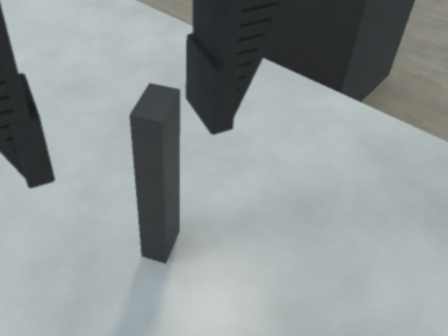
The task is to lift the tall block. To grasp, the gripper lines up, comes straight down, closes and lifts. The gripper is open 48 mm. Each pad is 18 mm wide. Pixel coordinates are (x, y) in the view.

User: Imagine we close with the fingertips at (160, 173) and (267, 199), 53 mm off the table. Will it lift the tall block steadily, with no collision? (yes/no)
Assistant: no
